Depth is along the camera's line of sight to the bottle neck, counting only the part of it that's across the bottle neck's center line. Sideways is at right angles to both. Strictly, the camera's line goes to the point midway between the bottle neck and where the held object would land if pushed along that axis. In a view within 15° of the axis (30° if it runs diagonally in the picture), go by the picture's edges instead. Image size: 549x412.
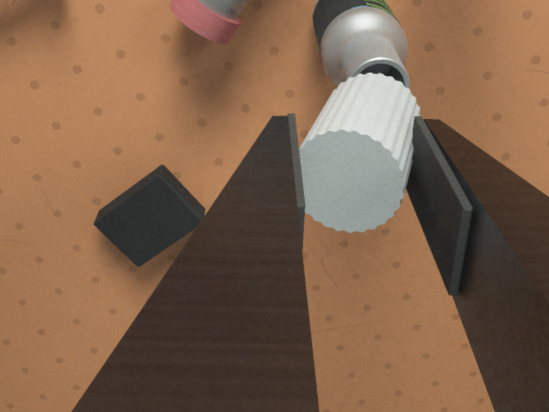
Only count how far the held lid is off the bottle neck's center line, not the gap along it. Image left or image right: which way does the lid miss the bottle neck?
Image left

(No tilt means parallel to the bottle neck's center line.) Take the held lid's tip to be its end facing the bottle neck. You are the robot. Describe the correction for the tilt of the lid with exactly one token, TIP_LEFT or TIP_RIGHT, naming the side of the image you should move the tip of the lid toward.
TIP_LEFT

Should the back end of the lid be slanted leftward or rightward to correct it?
It should be slanted rightward.
